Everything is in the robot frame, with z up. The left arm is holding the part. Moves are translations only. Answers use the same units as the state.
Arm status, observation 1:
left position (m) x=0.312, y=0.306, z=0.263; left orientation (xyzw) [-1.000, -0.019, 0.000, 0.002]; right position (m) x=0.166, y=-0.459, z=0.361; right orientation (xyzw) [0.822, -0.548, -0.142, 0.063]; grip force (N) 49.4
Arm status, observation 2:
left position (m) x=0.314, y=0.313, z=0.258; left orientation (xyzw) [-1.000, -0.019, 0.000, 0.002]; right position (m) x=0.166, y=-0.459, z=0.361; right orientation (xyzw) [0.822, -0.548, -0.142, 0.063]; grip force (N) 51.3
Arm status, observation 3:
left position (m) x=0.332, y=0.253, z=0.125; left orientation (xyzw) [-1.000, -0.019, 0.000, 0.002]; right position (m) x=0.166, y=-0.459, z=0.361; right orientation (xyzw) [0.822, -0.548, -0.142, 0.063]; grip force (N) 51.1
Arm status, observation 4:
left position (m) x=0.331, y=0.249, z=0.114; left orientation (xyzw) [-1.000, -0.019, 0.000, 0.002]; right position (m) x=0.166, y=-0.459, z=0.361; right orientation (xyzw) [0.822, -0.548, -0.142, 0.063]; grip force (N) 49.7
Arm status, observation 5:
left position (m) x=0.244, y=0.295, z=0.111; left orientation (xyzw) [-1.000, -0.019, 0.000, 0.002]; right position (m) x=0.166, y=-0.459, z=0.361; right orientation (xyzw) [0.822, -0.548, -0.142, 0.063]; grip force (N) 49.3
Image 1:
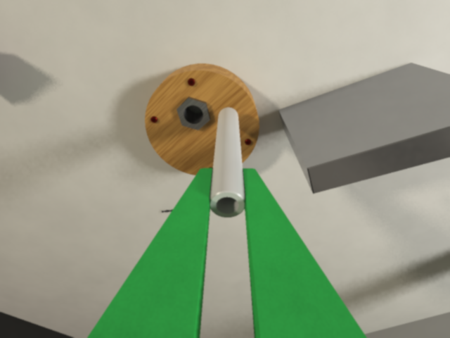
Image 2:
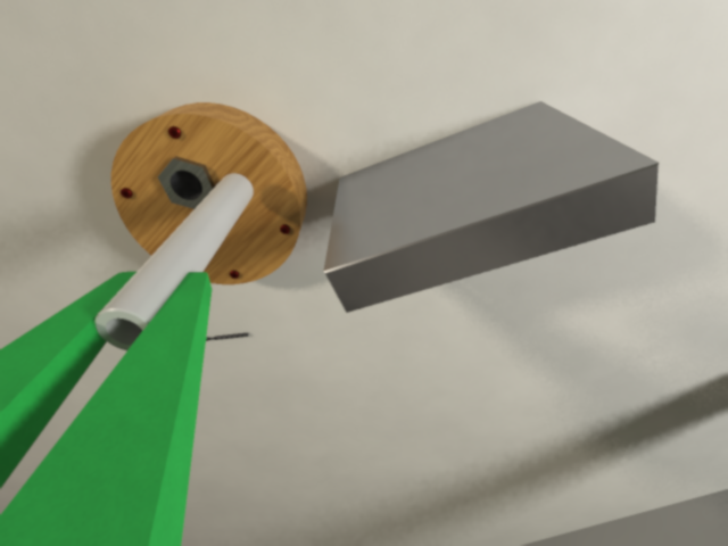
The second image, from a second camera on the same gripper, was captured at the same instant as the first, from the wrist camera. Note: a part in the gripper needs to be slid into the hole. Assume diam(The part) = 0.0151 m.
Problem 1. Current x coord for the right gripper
0.166
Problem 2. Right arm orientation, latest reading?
[0.822, -0.548, -0.142, 0.063]
